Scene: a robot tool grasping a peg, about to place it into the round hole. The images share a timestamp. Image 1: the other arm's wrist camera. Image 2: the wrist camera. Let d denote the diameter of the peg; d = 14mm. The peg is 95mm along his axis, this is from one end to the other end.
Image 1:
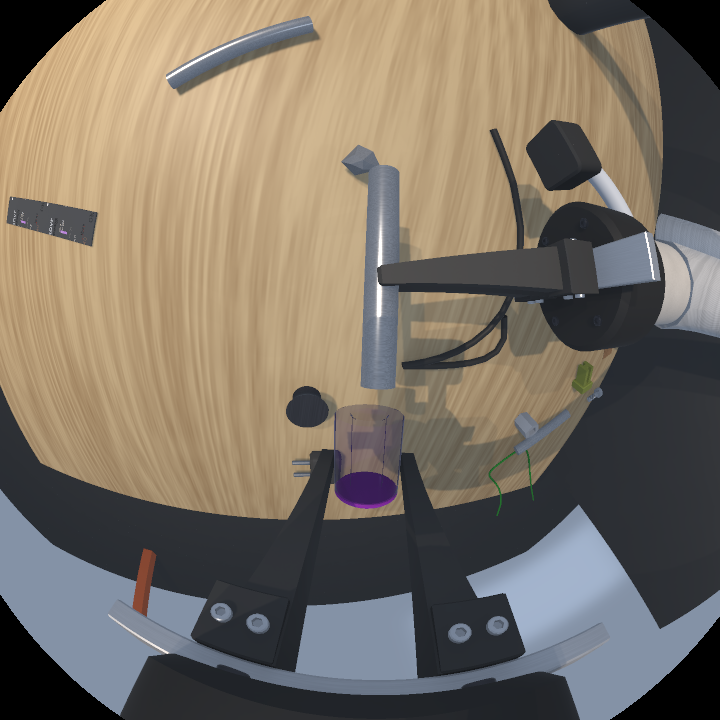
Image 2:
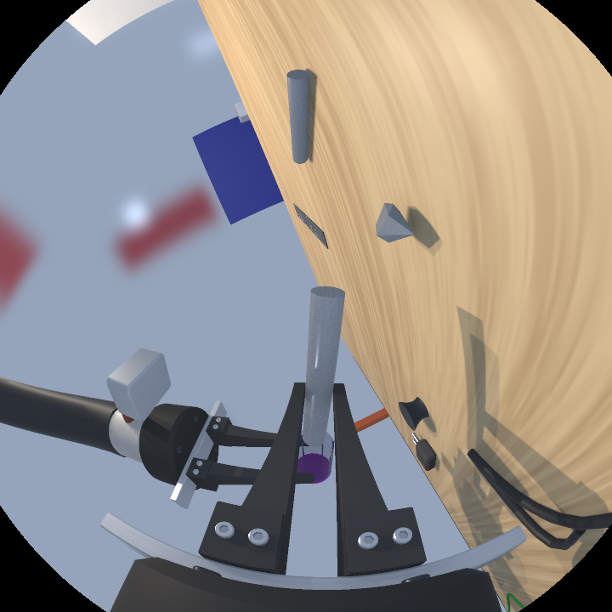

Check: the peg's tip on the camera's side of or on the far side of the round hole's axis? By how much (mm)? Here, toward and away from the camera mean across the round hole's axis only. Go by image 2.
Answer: 3.0 mm to the camera's side

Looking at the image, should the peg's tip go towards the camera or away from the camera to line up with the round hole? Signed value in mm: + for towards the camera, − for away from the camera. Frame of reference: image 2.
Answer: -3.0

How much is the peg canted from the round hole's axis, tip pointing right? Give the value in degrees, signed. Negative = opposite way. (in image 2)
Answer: -3.9

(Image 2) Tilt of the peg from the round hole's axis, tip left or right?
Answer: left
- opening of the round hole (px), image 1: (369, 414)
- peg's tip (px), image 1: (377, 386)
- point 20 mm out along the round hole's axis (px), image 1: (371, 365)
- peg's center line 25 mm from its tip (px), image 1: (380, 324)
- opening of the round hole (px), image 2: (312, 443)
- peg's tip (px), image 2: (314, 437)
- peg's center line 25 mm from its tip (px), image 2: (316, 412)
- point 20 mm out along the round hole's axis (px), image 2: (312, 426)
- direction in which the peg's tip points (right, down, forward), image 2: [-0.06, 0.93, 0.35]
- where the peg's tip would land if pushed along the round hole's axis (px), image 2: (314, 447)
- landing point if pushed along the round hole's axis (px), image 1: (376, 413)

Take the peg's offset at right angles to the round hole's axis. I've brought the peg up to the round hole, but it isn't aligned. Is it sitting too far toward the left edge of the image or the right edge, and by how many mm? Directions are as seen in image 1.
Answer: The right edge, 2.9 mm

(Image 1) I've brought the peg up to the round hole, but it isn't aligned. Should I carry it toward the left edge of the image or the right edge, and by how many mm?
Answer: The left edge, 2.9 mm

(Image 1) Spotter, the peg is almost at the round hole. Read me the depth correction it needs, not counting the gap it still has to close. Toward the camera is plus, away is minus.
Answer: +1.2 mm

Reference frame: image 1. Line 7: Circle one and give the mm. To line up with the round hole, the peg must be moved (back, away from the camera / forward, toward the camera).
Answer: Forward, toward the camera, 1.2 mm
